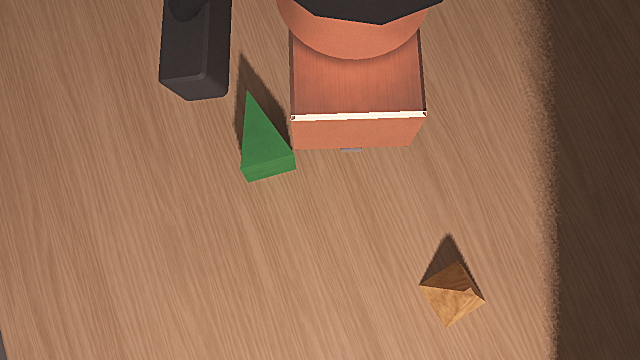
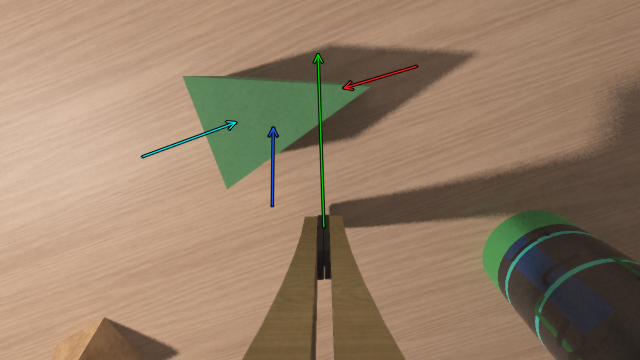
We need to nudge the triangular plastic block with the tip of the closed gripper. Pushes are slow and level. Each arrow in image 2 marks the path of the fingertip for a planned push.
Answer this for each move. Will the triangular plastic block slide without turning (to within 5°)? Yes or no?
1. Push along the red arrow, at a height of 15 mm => Yes
